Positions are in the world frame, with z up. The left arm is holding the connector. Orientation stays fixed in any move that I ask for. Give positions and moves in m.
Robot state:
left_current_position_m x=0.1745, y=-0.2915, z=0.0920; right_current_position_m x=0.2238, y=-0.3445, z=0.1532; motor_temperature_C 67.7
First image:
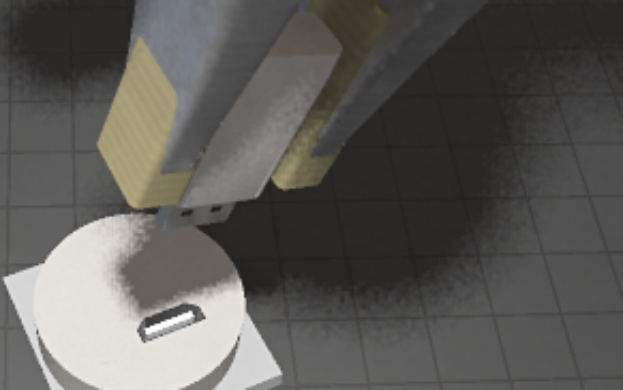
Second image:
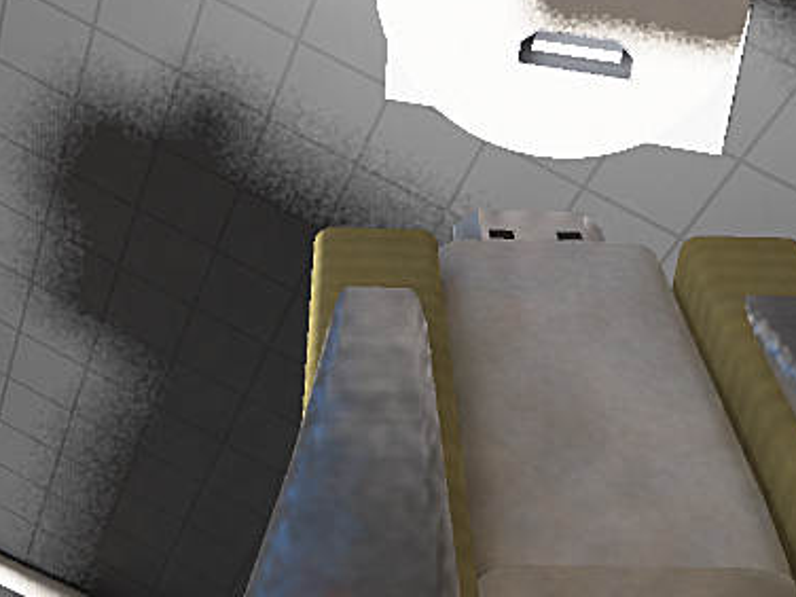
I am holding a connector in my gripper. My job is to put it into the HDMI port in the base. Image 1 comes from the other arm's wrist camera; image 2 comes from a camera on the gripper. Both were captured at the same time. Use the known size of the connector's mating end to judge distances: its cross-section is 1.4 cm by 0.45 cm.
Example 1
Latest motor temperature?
67.7 C
